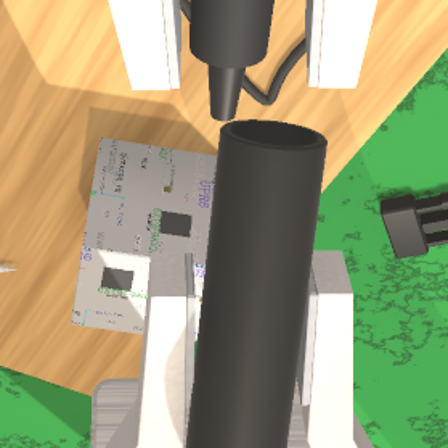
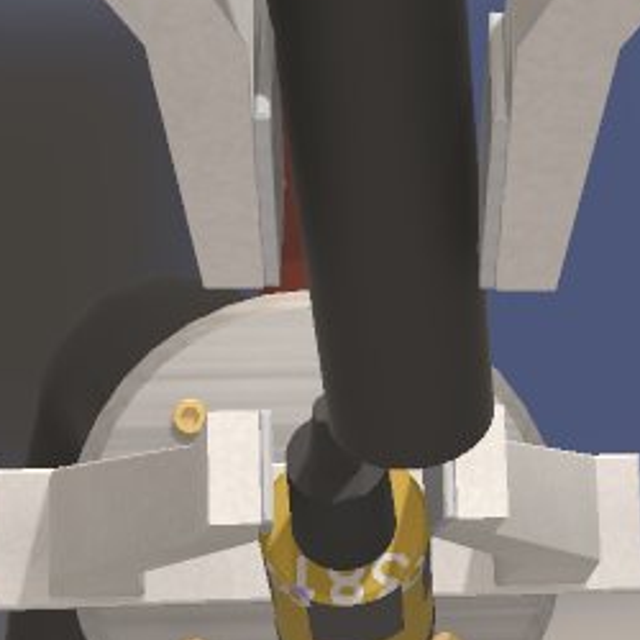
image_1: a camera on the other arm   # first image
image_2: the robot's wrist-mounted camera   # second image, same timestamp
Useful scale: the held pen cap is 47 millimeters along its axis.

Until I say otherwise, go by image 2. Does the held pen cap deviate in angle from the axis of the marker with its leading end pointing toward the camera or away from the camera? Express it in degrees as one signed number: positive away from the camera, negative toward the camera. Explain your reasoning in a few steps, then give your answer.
Leading end at (411, 414)
30 mm back along its center line: (378, 110)
If it were straight, that would be at (402, 209)
The difference has a component of 115.4 px away from the camera
At about 11.59 px/mm, that's 115.4 / 11.59 = 10.0 mm
Its back end leans asin(10.0 / 30) = 19° that way, so its leading end points toward the camera
=> -19
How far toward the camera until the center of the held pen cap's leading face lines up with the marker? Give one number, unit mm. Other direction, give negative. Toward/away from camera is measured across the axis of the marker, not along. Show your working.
Image 2: leading end at (411, 414), marker at (330, 408)
Image 1: leading end at (274, 133), marker at (222, 114)
Let g be the gap along the axis, d the offset away from image 2's camera, and s the offset to the right in image 2
s ≈ 6.7 mm
In image 2 it looks -1.2 mm out along the axis: 0.47 g + 0.88 d - 0.04 s = -1.2
In image 1 it looks 1.8 mm out along the axis: 0.84 g + 0.54 d - 0.01 s = 1.8
Solving: g = 4.4 mm, d = -3.4 mm
=> -3.4
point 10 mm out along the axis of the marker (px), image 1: (217, 180)
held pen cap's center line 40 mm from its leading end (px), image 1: (239, 418)
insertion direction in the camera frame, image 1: [0.07, -0.83, -0.56]
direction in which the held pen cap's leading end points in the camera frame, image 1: [0.11, -0.96, -0.25]
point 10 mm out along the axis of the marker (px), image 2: (323, 350)
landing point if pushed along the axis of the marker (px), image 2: (412, 439)
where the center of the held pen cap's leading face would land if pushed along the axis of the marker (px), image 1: (277, 102)
